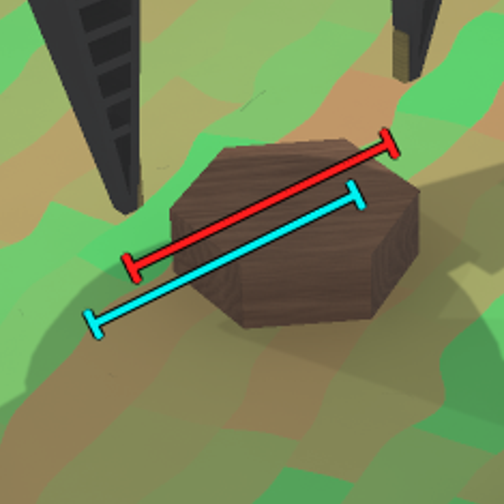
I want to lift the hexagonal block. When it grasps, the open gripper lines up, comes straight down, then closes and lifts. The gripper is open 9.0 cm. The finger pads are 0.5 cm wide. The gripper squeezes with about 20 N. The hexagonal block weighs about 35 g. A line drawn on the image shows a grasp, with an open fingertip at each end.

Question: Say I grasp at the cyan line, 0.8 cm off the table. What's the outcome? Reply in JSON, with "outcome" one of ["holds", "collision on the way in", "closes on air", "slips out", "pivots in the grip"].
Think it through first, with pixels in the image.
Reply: Open fingertips: [93, 324] and [356, 194]
Way in: a finger hits the hexagonal block at [351, 154].
Answer: {"outcome": "collision on the way in"}
